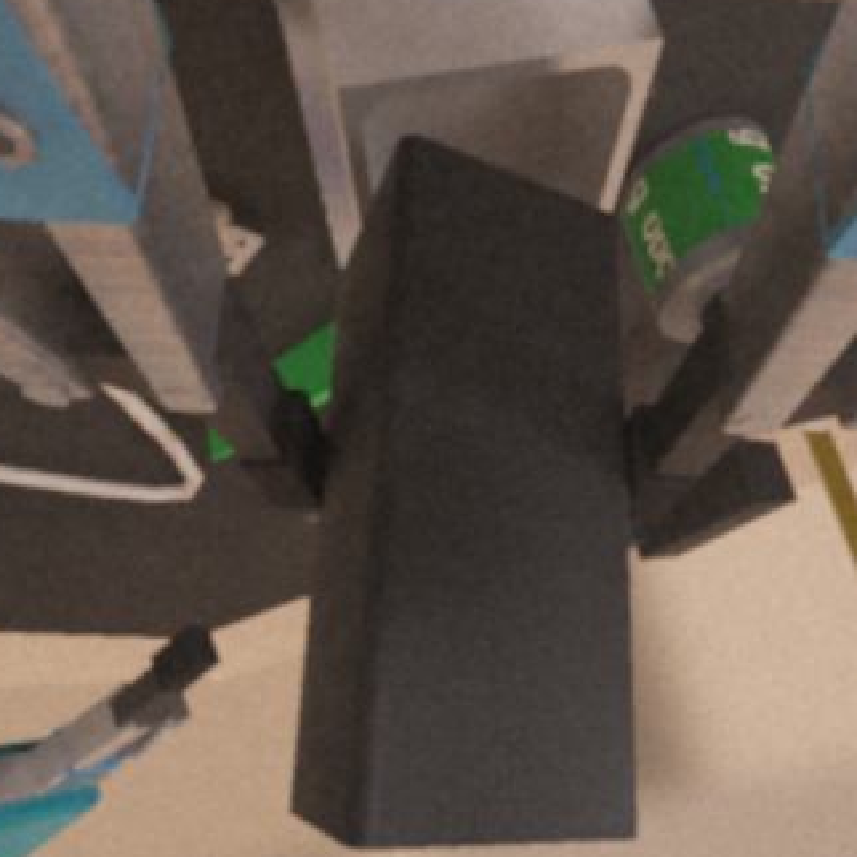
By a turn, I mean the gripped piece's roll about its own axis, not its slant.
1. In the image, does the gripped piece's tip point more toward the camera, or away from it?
Away
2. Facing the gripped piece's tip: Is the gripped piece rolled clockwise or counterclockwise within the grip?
Counterclockwise
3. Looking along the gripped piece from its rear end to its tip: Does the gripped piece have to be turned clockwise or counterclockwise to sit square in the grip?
Counterclockwise
